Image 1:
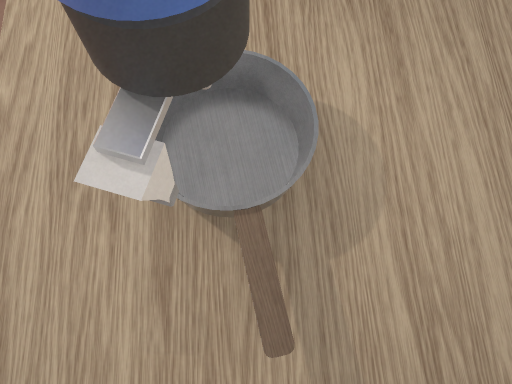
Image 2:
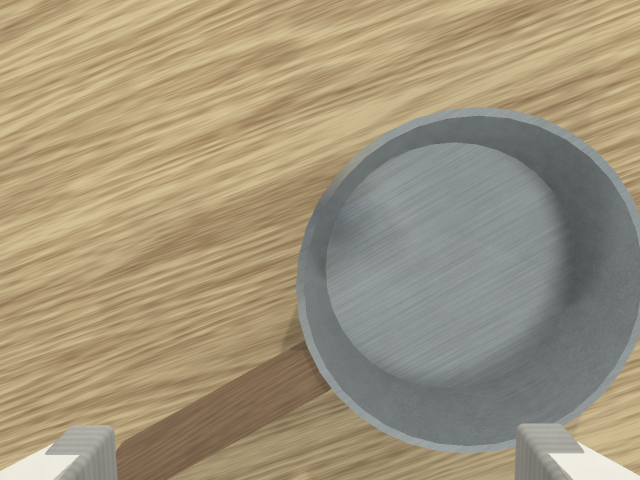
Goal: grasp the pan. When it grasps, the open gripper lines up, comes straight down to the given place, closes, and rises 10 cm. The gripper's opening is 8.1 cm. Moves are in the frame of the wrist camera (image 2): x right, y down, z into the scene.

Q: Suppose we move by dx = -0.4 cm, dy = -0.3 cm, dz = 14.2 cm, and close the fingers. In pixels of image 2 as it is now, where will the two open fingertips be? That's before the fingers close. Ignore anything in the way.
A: (221, 331) and (395, 330)

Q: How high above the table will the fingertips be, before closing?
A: 3.0 cm

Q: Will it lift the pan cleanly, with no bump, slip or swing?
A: No

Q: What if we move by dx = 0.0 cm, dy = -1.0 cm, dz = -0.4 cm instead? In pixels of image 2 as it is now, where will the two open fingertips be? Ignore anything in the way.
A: (109, 421) and (522, 420)

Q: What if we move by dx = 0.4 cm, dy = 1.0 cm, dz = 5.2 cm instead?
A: (194, 427) and (465, 426)

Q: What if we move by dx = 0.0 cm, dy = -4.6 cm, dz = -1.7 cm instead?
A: (81, 242) and (548, 238)

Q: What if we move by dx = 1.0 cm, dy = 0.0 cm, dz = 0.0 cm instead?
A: (164, 464) and (561, 463)

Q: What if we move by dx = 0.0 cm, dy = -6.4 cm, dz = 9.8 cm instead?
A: (212, 194) and (422, 191)
